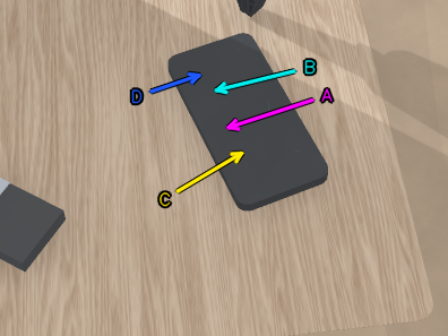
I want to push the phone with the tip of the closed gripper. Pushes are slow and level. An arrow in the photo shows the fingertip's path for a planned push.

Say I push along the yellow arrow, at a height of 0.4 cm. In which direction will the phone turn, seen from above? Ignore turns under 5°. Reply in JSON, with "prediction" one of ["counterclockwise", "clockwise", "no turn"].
{"prediction": "counterclockwise"}
